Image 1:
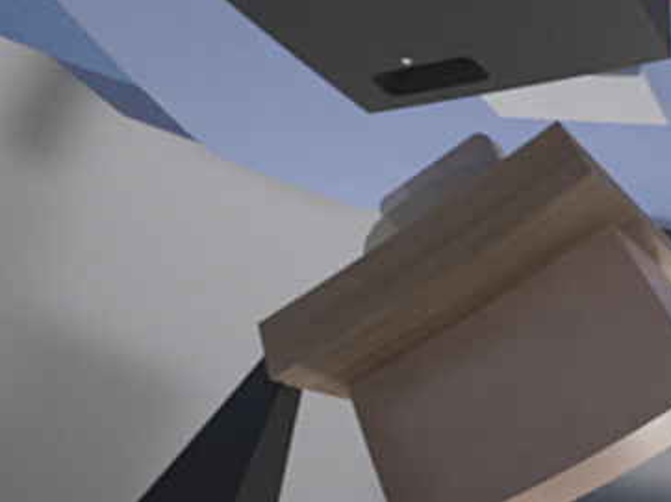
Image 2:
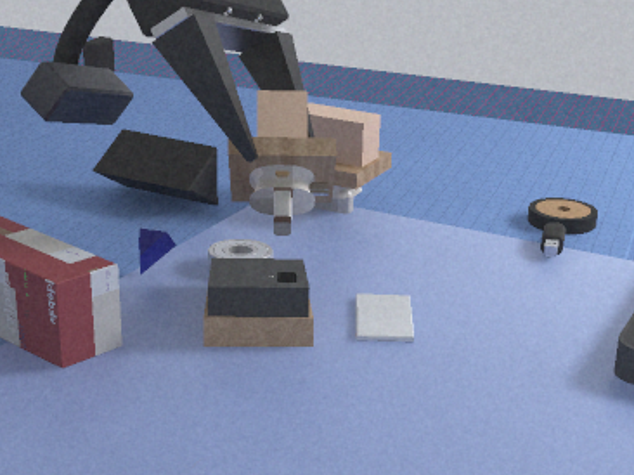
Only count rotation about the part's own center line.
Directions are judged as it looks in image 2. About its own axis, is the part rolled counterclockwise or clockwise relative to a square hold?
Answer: clockwise

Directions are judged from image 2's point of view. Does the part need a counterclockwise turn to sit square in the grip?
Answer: yes

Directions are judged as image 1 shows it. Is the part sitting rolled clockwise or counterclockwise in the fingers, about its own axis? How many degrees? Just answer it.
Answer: 30° counterclockwise

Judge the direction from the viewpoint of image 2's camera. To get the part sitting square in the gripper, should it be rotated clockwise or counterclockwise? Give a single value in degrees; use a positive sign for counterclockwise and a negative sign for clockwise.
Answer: +30
